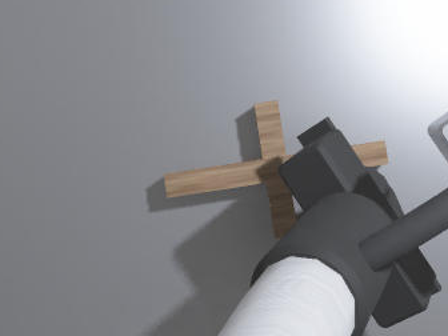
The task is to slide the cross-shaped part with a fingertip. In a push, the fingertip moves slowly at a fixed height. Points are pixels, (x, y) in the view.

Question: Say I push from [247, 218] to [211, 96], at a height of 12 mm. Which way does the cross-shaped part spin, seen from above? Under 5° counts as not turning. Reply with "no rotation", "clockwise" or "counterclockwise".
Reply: clockwise
